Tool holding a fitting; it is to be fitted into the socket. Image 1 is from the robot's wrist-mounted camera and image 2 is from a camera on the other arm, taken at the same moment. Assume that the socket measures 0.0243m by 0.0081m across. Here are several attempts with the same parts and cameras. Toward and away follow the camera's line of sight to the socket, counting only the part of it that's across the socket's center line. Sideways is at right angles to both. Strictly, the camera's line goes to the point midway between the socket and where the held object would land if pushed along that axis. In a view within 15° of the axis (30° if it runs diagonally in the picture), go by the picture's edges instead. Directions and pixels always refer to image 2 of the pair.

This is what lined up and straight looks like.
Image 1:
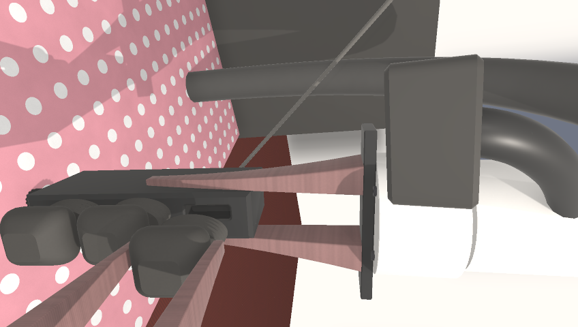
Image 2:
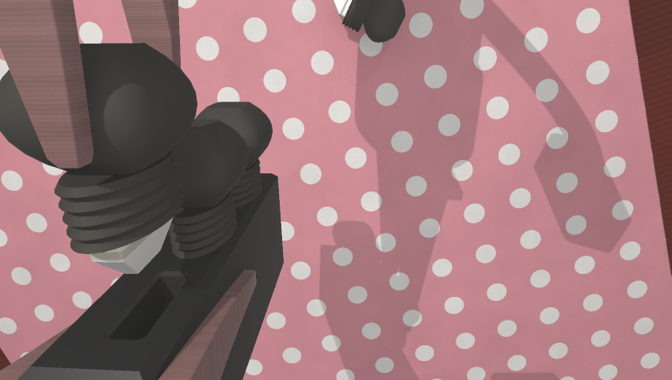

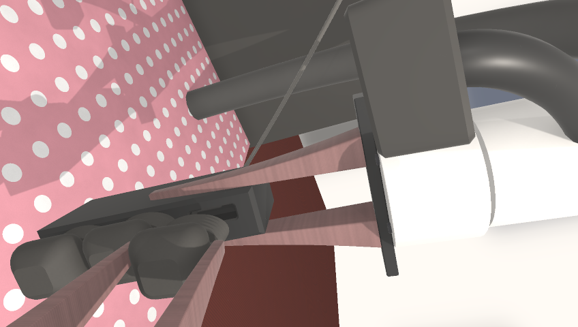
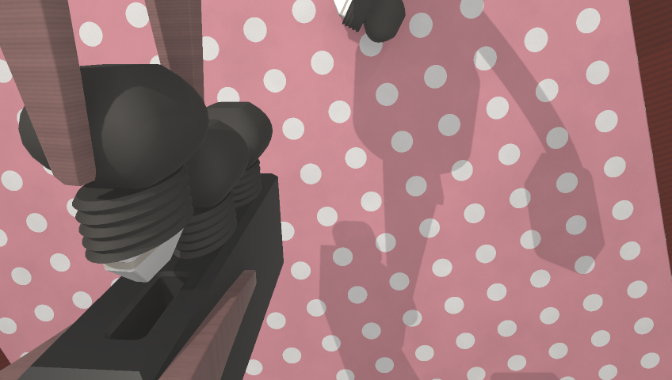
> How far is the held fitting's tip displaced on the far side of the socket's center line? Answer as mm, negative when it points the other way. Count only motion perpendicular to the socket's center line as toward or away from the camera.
2
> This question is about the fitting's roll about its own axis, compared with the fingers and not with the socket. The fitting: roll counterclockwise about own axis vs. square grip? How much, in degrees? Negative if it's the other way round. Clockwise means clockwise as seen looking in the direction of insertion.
8
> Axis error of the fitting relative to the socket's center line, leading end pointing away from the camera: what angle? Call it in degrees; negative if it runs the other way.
0
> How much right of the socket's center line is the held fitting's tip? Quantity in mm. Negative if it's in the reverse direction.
2
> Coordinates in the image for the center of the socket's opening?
[152, 301]

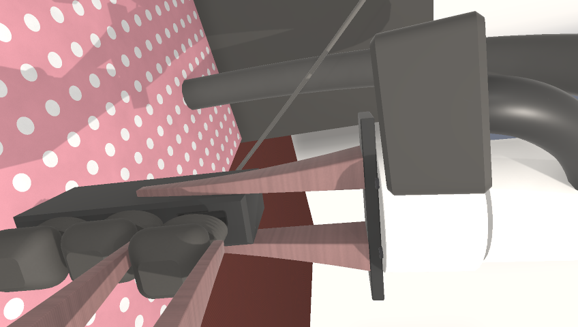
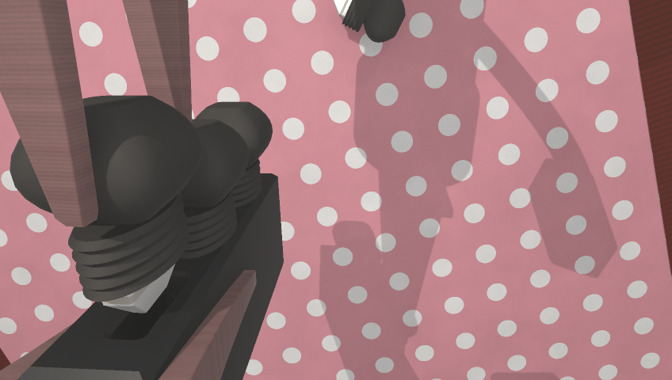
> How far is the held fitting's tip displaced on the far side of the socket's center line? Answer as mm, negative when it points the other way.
0
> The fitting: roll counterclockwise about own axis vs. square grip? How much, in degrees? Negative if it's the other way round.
5
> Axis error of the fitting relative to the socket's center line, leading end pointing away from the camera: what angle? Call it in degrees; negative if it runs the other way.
0
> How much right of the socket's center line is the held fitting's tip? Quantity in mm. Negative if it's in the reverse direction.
0
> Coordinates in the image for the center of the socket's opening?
[152, 301]

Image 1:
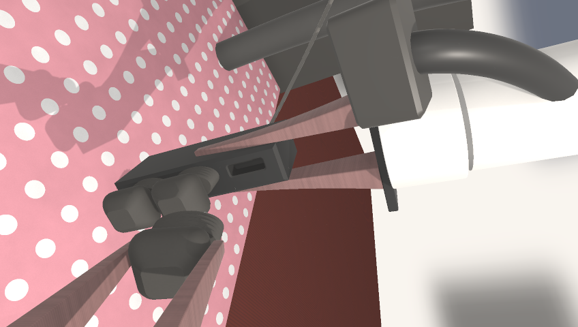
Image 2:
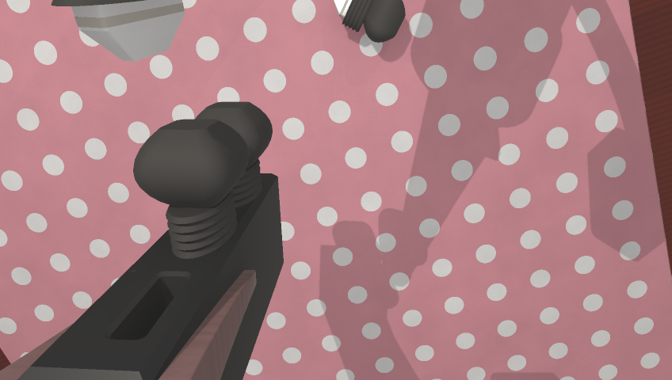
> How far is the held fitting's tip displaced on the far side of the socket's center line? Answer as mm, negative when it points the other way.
7
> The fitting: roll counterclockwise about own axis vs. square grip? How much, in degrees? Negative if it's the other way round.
0
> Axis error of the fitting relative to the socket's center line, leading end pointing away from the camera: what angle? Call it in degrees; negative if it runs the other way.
9
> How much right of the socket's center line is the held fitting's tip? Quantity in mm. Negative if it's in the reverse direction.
9
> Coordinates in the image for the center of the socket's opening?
[152, 301]

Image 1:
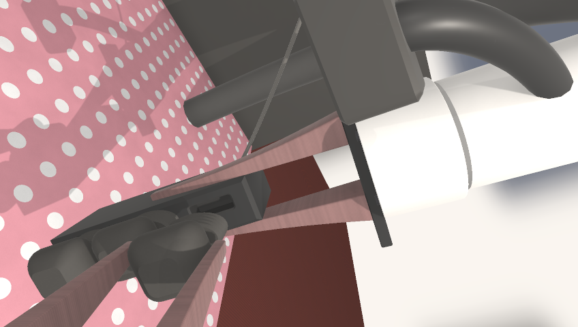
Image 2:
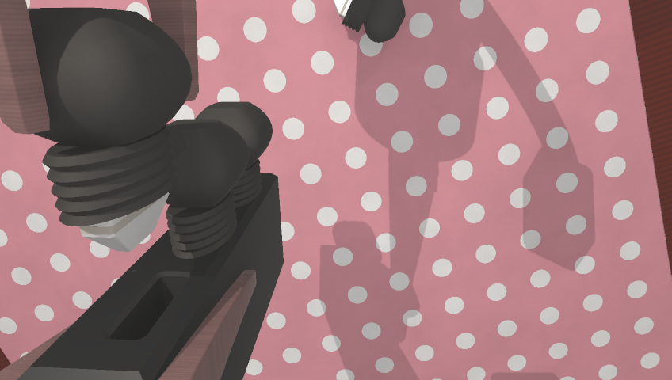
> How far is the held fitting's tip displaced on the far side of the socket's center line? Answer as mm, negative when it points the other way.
0
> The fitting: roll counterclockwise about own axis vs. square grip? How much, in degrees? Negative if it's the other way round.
17
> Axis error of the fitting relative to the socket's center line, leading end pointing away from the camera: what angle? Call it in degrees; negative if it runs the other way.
0
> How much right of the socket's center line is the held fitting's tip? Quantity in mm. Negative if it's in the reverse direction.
0
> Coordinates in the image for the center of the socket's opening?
[152, 301]
